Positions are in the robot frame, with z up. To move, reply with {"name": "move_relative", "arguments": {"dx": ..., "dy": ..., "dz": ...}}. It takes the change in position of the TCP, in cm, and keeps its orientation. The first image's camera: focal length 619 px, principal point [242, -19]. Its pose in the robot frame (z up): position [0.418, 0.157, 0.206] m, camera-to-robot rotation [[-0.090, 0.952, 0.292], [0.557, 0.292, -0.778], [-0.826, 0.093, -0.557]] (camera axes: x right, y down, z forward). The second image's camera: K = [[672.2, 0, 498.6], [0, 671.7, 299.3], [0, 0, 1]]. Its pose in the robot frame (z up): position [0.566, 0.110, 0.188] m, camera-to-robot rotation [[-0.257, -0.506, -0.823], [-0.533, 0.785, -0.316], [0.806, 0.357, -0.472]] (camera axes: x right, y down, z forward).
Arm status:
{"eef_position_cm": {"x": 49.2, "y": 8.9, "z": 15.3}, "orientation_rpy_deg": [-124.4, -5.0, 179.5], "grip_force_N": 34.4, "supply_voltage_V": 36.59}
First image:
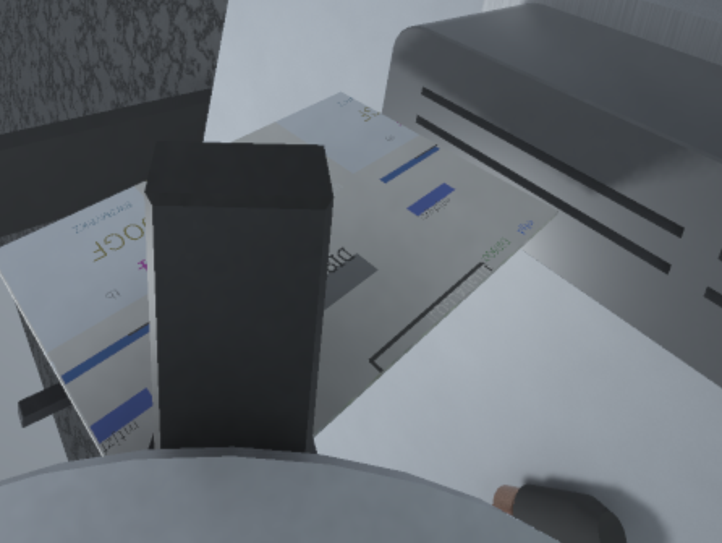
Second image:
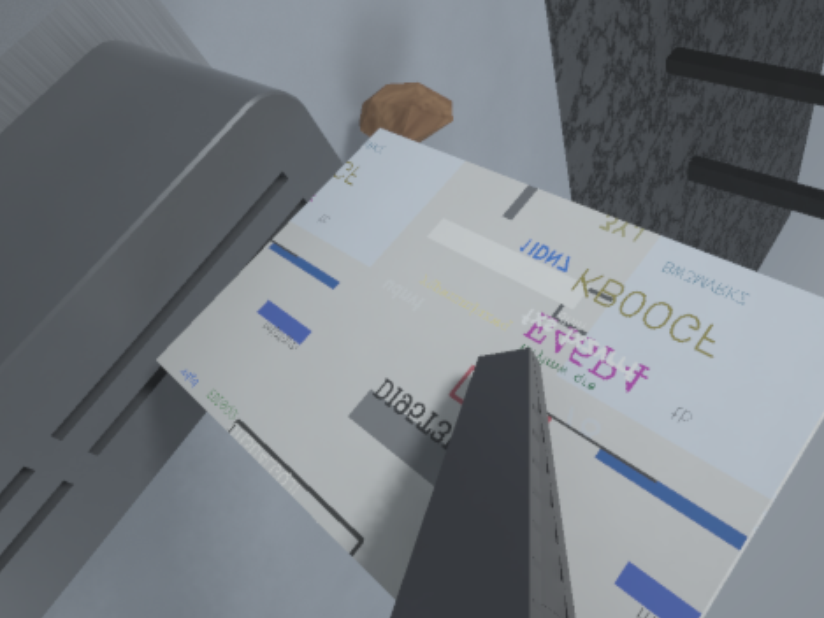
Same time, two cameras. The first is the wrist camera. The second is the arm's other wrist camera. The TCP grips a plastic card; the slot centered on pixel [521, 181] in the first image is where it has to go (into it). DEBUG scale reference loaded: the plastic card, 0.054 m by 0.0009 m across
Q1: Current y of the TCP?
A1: 8.9

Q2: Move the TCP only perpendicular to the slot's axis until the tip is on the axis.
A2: {"name": "move_relative", "arguments": {"dx": 0.1, "dy": 1.7, "dz": 0.0}}

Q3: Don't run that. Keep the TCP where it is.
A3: {"name": "move_relative", "arguments": {"dx": 0.0, "dy": 0.0, "dz": 0.0}}
